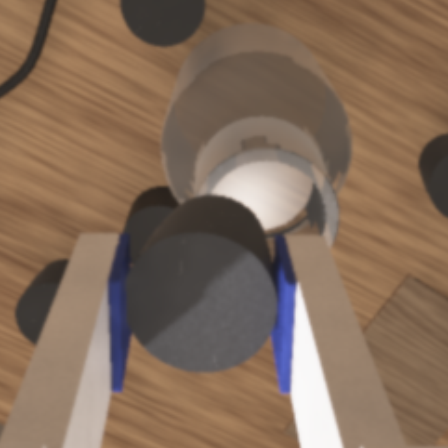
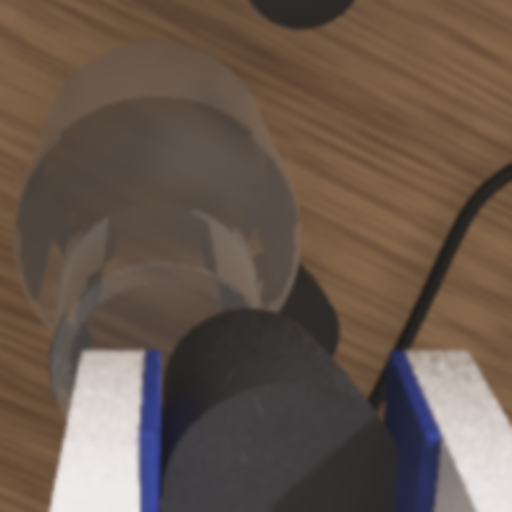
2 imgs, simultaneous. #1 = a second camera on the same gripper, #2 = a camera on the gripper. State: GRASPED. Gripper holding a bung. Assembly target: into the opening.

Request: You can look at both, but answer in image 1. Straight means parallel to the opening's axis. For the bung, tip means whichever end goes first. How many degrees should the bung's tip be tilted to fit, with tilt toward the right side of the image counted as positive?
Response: -4°

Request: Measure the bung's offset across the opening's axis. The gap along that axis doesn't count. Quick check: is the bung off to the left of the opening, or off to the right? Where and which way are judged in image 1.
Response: It's off to the left.

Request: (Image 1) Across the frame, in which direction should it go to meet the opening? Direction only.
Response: right

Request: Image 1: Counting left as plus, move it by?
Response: -12 mm

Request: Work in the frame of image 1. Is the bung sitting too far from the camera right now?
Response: Yes
